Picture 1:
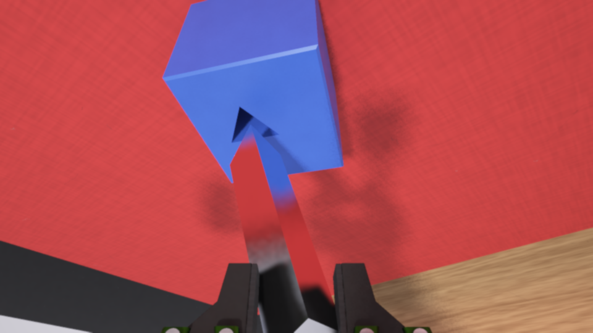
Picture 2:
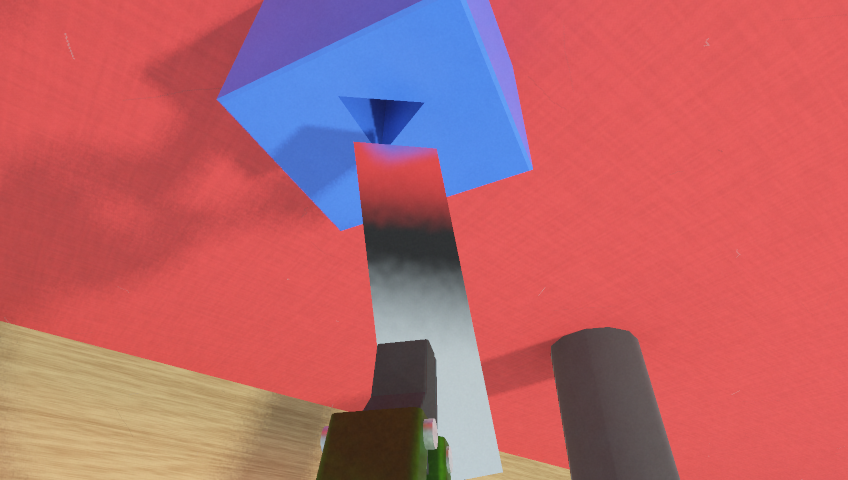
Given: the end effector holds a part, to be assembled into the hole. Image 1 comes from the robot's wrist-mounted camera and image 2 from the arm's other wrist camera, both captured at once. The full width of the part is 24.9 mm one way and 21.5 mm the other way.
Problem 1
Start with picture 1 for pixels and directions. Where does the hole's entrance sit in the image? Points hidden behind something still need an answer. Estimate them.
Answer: [250, 128]
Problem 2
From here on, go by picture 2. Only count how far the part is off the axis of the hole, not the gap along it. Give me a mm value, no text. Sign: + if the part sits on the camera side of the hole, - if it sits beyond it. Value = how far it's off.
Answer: -2.1
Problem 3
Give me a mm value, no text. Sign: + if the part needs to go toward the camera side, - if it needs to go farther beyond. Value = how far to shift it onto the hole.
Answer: 2.1
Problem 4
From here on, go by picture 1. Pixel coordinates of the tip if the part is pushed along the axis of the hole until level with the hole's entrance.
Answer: [256, 124]
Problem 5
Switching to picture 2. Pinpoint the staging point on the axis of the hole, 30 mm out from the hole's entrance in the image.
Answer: [374, 187]
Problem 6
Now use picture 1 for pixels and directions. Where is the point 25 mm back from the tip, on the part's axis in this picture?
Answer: [264, 186]
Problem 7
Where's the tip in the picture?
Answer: [253, 148]
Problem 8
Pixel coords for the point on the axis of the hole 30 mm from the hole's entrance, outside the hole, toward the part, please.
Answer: [244, 176]
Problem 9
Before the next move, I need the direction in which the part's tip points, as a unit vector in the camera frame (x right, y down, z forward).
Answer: [-0.27, -0.68, 0.69]
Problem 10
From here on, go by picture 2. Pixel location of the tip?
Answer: [389, 160]
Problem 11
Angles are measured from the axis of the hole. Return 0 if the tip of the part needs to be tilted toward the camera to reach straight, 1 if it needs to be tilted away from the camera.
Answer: 1
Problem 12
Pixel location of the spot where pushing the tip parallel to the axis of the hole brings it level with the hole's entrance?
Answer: [392, 126]
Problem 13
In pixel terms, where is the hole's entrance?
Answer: [381, 119]
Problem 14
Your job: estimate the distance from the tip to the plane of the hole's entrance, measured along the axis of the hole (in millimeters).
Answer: 15.9
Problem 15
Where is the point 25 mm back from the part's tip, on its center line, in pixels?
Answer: [401, 234]
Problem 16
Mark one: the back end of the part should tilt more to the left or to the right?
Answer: left
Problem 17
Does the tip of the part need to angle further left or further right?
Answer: Further right
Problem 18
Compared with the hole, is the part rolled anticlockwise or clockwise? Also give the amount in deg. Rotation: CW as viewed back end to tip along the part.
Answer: 13° clockwise
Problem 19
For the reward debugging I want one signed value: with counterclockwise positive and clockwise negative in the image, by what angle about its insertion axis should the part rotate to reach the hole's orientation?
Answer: 13°
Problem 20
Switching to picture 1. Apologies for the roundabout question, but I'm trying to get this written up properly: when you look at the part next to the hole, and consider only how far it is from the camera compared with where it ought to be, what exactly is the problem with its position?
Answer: It's too close to the camera
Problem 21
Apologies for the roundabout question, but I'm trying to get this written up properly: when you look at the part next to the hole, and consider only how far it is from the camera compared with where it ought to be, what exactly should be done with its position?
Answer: Move it farther from the camera
